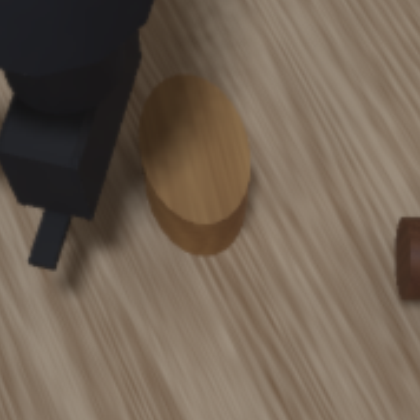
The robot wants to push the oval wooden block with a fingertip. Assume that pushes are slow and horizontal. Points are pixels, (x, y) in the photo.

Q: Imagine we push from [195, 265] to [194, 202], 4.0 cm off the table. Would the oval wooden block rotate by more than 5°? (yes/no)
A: no
